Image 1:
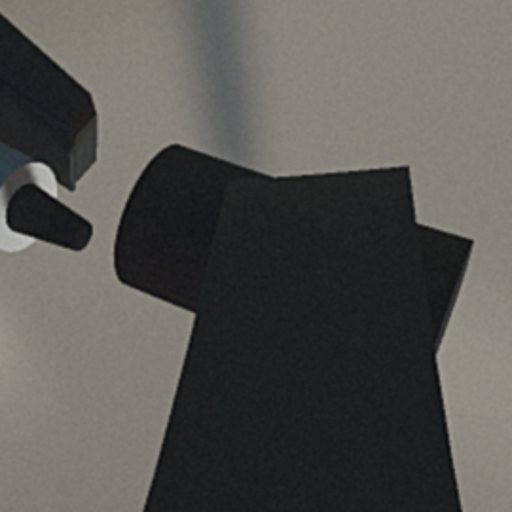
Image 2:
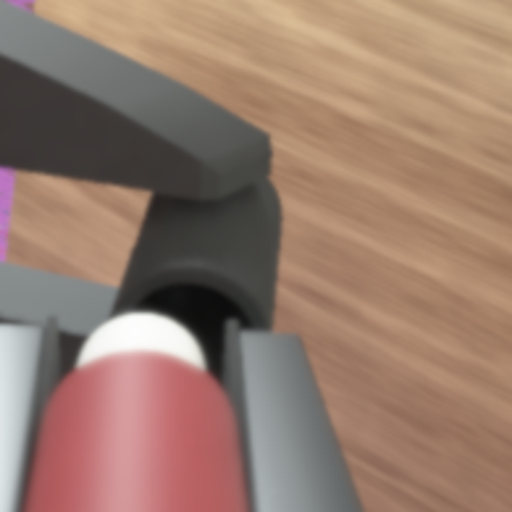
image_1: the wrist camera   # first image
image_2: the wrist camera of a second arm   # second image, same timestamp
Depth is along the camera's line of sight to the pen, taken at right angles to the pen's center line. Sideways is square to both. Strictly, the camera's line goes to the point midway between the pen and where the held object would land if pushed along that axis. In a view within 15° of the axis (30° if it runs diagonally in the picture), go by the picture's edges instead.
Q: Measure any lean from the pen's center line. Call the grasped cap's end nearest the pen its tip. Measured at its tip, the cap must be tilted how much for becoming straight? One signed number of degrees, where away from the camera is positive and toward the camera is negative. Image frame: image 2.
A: -8°

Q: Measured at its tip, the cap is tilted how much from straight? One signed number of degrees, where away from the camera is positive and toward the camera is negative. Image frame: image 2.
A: +8°

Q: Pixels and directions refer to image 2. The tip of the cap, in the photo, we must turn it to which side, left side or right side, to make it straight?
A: right

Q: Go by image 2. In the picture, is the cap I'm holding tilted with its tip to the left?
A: Yes

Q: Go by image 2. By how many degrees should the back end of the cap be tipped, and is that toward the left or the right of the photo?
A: 7°, toward the left.

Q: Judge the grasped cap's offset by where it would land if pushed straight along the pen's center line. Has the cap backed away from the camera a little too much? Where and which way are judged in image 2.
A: Yes

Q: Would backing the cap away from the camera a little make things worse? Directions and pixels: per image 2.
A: Yes

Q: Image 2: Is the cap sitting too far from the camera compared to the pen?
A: Yes

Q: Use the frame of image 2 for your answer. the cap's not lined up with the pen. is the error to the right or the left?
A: to the right
